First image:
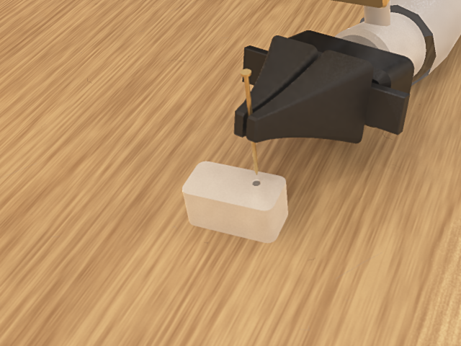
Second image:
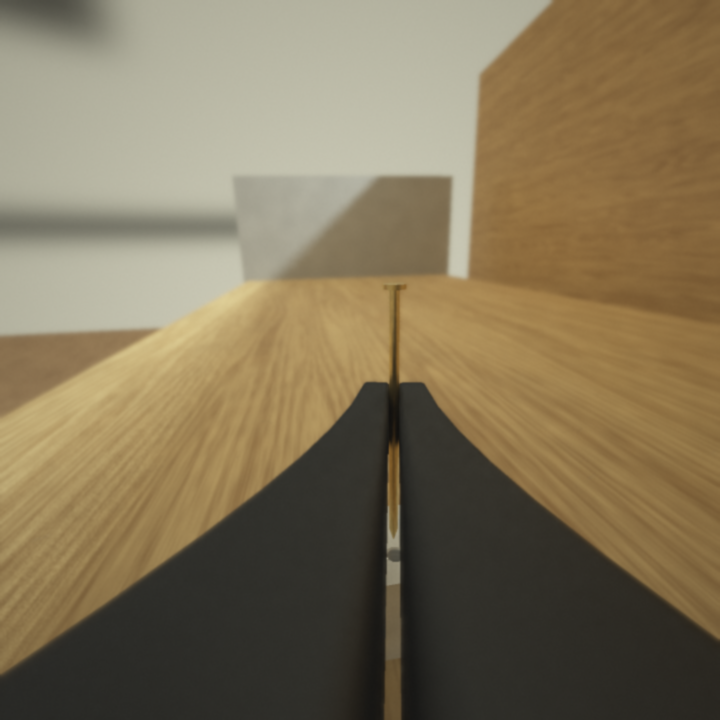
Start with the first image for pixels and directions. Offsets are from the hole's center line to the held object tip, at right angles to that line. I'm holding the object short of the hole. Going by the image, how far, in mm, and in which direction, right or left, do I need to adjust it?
0.6 mm, left
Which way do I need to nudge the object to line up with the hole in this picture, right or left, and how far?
Left, 0.6 mm
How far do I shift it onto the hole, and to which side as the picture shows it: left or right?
0.6 mm to the left
